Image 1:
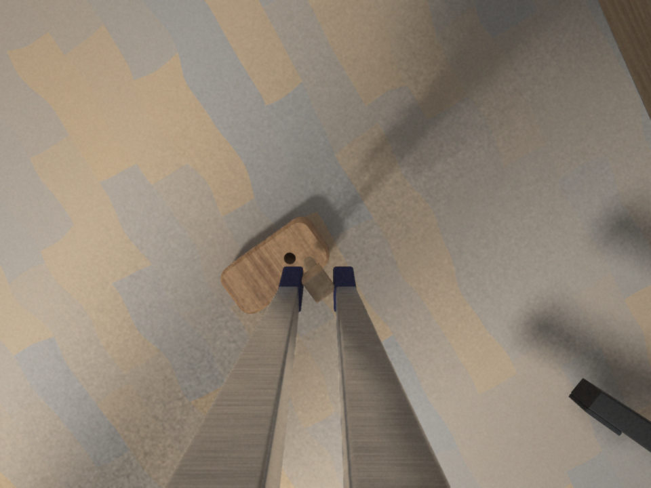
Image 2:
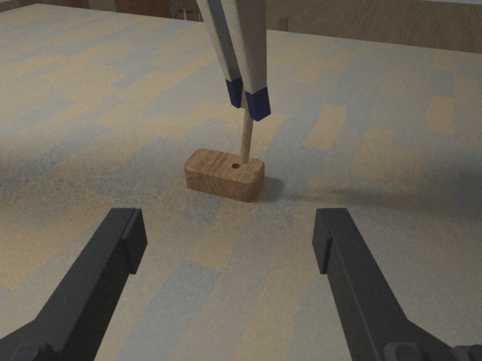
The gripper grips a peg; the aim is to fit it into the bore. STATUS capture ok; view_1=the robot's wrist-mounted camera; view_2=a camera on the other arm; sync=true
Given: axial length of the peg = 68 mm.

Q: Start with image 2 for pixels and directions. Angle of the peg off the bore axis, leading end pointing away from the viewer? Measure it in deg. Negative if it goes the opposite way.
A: 3

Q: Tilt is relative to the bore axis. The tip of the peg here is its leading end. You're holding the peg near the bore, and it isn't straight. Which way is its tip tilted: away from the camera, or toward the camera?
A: away

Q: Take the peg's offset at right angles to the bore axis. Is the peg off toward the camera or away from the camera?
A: toward the camera

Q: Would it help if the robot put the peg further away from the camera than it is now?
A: Yes

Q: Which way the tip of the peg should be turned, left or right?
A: It should be turned to the right.
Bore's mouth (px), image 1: [289, 258]
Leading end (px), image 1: [309, 262]
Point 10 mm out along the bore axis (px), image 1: [288, 261]
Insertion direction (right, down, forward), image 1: [0.00, -0.15, 0.99]
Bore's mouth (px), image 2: [236, 166]
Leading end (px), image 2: [244, 161]
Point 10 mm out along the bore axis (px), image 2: [235, 156]
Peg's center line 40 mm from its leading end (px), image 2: [249, 117]
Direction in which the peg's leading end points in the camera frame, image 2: [-0.09, 0.73, 0.68]
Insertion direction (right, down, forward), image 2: [0.01, 0.76, 0.64]
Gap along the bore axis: 11.9 mm
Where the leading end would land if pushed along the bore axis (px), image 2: [244, 173]
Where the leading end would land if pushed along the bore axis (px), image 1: [309, 258]

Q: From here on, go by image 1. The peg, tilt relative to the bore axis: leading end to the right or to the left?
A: Left
